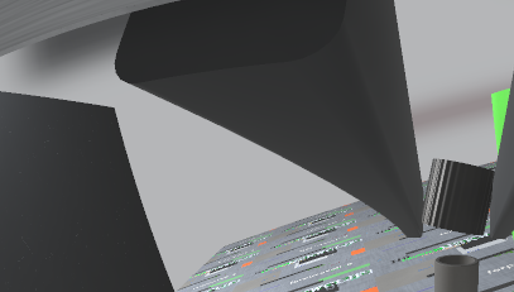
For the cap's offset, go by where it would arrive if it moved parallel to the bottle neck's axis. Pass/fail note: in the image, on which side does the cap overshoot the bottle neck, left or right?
Left

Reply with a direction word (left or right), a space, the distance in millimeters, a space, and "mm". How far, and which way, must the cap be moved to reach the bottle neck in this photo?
right 2 mm

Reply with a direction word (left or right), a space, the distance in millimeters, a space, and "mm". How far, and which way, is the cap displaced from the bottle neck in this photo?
left 2 mm

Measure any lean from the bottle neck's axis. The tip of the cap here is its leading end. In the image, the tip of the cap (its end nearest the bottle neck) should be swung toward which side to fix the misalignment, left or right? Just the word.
right

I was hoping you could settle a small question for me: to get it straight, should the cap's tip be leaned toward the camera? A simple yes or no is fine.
No

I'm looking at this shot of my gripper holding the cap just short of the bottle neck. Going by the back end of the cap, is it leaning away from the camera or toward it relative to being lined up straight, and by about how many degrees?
Away from the camera, 8°

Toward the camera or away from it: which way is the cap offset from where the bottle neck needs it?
Away

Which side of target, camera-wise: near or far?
Far.

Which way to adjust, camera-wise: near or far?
Near.
